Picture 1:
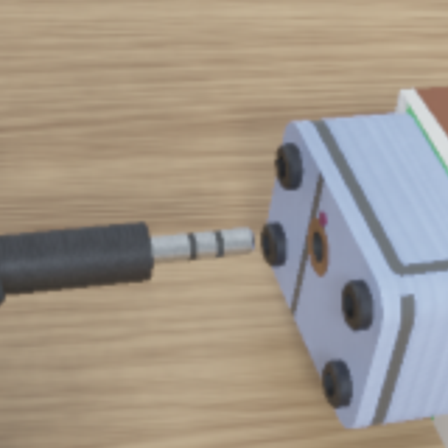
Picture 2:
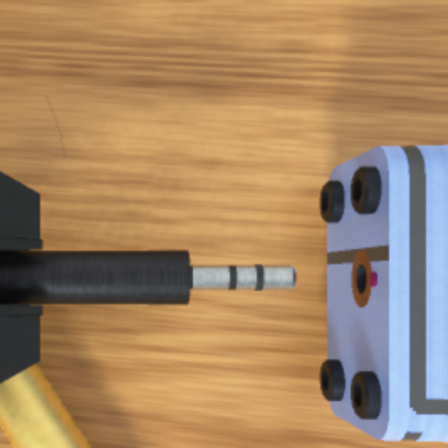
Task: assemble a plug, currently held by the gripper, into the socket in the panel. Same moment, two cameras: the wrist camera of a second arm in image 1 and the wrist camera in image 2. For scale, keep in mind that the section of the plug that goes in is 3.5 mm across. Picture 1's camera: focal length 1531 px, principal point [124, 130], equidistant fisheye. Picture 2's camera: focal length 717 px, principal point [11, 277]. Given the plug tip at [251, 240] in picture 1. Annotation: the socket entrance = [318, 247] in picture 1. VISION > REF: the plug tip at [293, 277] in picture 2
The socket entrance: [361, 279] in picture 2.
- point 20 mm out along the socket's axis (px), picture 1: [170, 262]
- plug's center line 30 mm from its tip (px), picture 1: [19, 263]
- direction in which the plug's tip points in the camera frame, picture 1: [0.97, -0.08, 0.23]
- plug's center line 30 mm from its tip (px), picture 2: [71, 277]
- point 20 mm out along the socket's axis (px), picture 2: [210, 279]
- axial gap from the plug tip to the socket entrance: 9.4 mm
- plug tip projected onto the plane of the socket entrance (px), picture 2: [367, 277]
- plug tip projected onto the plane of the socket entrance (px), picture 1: [320, 233]

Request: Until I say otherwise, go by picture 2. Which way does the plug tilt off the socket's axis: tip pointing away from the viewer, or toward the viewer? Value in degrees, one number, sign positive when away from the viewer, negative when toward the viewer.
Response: 0.0

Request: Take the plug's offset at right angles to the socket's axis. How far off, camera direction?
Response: 2.2 mm too close to the camera.

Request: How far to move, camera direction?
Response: 2.2 mm away from the camera.

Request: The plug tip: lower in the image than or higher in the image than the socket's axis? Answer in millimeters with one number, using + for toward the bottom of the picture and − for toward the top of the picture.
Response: -0.2
